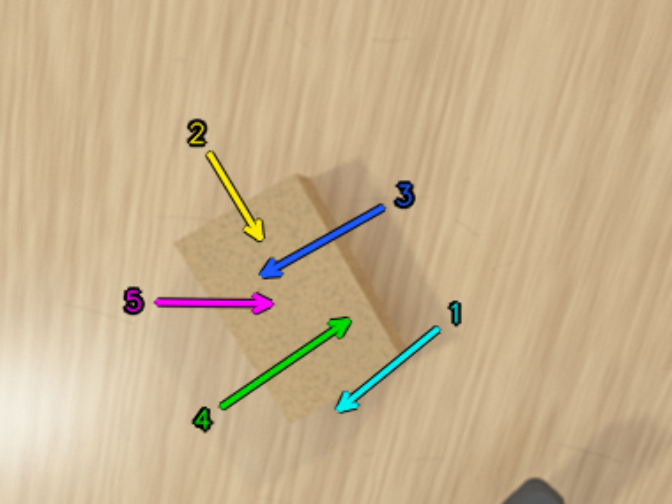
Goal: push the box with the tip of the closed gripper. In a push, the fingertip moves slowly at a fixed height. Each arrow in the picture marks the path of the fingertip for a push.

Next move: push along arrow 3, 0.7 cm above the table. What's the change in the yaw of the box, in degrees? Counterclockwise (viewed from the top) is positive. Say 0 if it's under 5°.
40
